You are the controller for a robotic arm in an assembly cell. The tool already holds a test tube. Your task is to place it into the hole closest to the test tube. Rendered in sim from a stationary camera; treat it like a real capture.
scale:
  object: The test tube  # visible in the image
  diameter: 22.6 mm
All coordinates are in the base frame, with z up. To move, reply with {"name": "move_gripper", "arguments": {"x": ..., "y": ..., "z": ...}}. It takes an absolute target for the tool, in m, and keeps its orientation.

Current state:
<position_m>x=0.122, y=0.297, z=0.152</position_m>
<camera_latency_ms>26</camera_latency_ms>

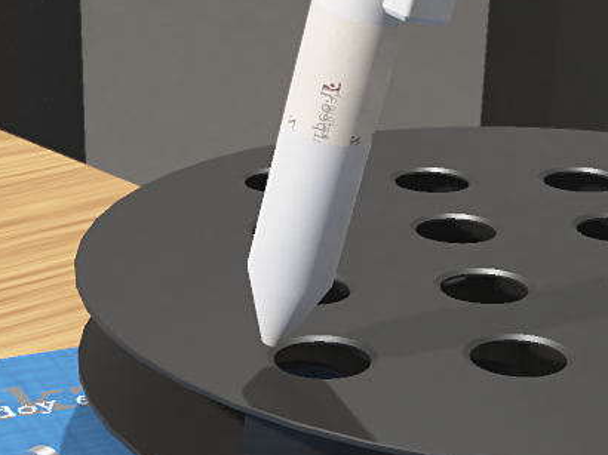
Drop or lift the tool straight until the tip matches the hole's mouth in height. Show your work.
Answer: Now at x=0.122, y=0.297, z=0.152
Move by x=0.000, y=0.000, z=-0.007
x: 0.122 + 0.000 = 0.122
y: 0.297 + 0.000 = 0.297
z: 0.152 - 0.007 = 0.145
Answer: {"name": "move_gripper", "arguments": {"x": 0.122, "y": 0.297, "z": 0.145}}
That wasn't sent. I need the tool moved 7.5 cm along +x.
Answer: {"name": "move_gripper", "arguments": {"x": 0.197, "y": 0.297, "z": 0.152}}
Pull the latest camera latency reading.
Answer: 26 ms
